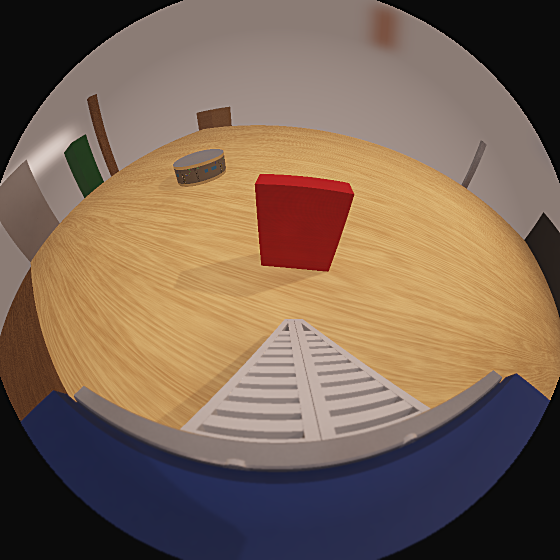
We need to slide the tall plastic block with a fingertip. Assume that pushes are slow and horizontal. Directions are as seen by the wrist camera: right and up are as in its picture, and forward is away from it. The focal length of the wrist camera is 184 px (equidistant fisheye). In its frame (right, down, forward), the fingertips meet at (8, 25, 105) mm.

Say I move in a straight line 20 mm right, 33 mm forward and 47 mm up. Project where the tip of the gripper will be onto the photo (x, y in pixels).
(316, 250)

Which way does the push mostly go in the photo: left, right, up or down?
up

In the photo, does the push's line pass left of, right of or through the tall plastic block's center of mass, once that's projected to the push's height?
Right of it

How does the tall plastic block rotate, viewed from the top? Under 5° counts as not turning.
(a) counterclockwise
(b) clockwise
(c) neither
a

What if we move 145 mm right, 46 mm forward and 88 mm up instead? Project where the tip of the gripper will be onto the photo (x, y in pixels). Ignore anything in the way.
(421, 221)
